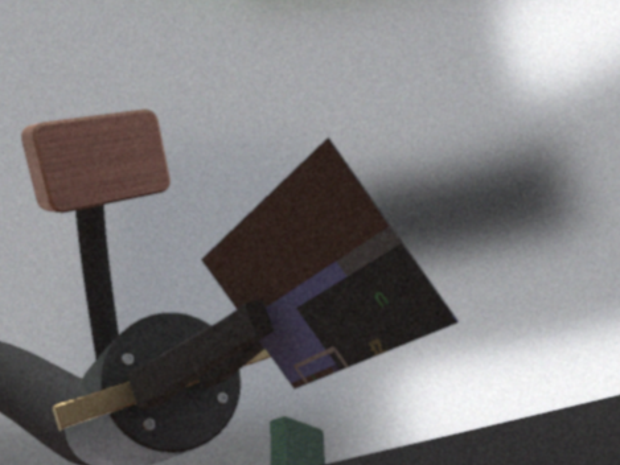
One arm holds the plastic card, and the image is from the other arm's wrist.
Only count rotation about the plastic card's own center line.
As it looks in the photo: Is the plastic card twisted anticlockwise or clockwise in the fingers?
anticlockwise
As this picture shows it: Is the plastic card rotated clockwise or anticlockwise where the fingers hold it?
anticlockwise
